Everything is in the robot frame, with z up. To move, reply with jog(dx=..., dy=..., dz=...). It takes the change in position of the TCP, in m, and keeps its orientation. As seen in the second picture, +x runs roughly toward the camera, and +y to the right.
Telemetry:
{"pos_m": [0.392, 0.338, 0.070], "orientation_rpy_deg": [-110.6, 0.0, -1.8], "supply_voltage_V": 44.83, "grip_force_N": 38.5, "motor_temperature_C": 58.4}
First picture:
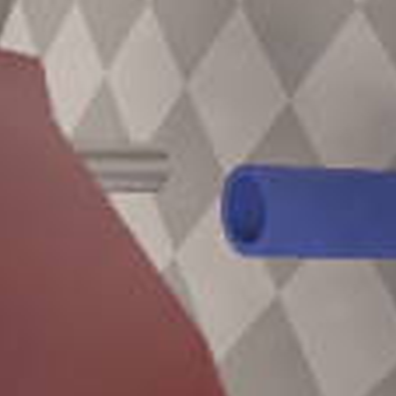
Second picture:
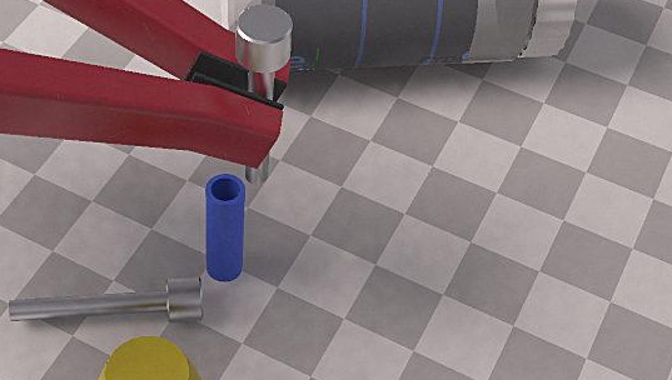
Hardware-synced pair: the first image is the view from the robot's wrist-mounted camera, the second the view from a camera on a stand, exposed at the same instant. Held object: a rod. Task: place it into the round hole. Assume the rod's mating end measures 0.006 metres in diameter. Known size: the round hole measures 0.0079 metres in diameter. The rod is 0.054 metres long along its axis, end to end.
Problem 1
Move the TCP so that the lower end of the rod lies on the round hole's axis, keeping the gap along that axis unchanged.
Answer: jog(dx=-0.001, dy=-0.008, dz=0.000)
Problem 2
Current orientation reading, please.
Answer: [-110.6, 0.0, -1.8]
